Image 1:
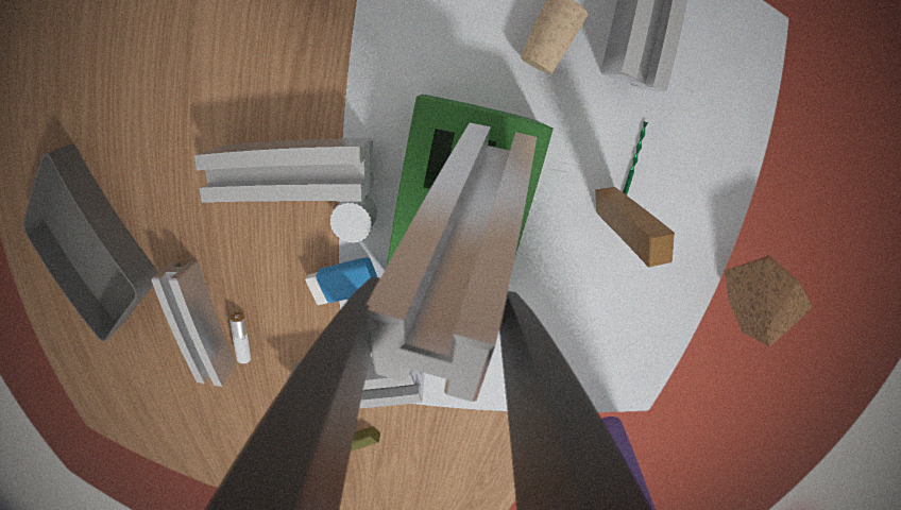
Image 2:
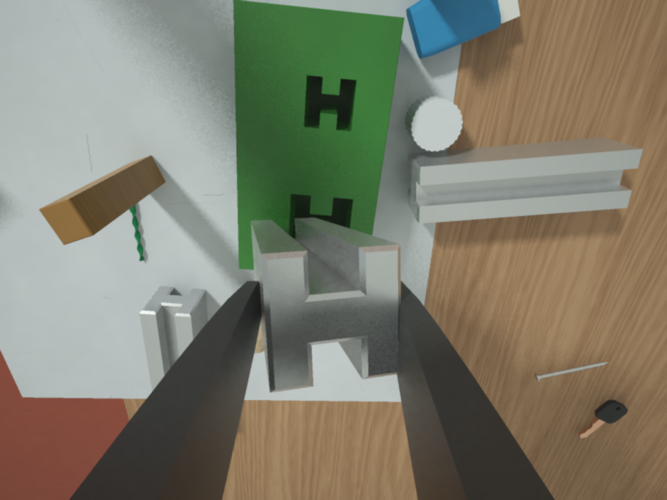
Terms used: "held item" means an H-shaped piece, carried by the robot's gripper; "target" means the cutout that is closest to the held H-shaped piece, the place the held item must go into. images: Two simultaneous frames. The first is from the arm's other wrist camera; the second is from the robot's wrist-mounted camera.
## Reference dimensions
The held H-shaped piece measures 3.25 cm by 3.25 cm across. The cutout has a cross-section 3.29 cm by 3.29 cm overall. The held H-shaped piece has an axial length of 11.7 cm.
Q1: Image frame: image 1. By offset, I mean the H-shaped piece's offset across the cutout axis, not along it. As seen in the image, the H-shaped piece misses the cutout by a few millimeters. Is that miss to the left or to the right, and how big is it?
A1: To the right, 19.0 mm
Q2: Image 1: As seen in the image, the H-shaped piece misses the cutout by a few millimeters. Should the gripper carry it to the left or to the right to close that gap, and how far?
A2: To the left, 19.0 mm
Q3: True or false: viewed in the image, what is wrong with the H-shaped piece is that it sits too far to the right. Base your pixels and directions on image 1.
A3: True
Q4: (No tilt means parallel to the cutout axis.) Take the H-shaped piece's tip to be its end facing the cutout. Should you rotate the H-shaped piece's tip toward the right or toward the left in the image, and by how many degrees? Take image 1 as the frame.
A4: Toward the left, 15°
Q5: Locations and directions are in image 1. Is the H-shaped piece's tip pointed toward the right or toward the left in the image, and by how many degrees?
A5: Toward the right, 15°
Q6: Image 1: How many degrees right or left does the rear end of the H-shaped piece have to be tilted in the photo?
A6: 15° right.
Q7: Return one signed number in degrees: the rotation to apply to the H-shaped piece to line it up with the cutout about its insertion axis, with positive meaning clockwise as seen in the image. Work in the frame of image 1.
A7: 5
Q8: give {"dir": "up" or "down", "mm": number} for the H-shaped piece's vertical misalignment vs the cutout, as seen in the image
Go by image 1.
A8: {"dir": "up", "mm": 6.5}
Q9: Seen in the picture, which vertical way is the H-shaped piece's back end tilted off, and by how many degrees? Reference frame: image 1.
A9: Down, 16°
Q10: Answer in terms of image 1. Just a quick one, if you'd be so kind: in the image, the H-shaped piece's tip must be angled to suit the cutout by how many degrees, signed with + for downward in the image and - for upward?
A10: +16°
